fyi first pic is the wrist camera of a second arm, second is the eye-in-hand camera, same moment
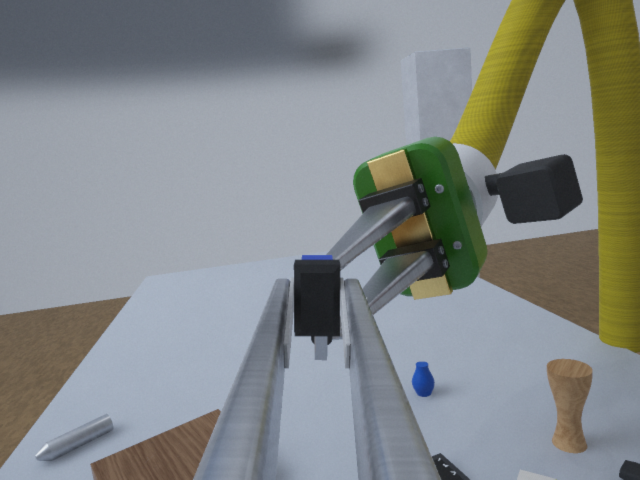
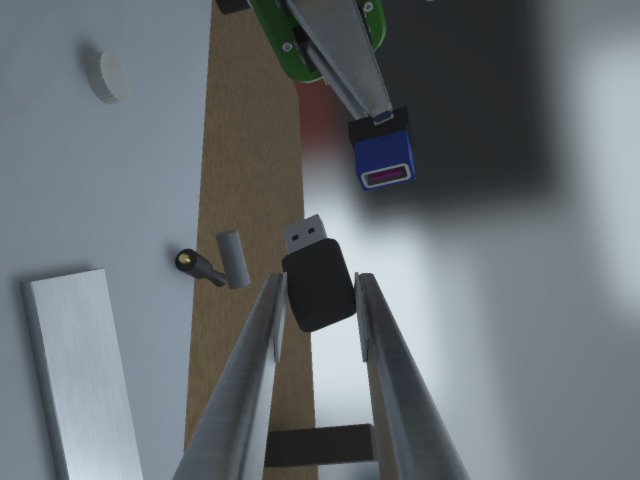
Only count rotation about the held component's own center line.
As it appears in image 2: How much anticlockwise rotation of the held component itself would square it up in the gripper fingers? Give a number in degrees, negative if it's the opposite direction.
-22

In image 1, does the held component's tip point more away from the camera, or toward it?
Toward

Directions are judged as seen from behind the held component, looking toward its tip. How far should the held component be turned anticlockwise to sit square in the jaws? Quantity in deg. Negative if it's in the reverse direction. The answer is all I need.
-22

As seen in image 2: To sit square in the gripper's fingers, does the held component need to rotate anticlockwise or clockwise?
Clockwise

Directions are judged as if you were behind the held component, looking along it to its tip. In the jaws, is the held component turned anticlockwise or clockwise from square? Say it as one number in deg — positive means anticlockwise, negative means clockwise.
22
